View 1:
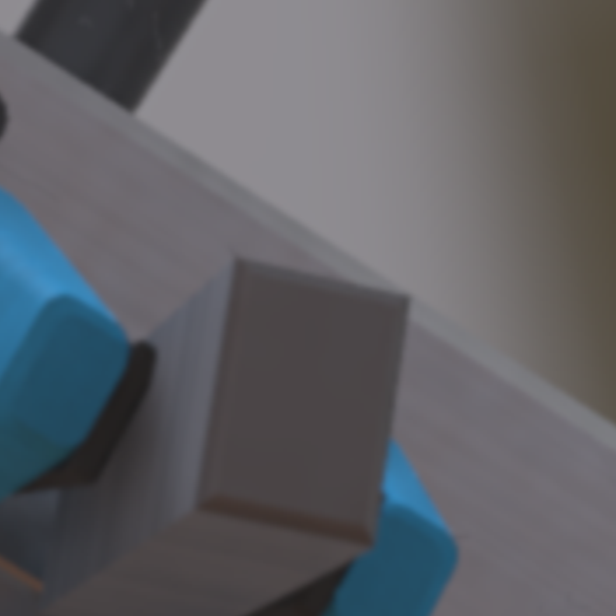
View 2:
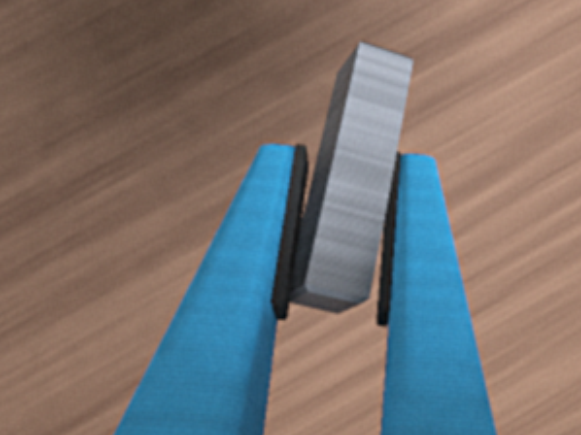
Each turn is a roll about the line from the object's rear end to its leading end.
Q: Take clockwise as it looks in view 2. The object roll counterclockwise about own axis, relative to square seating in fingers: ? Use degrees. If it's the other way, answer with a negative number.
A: -18
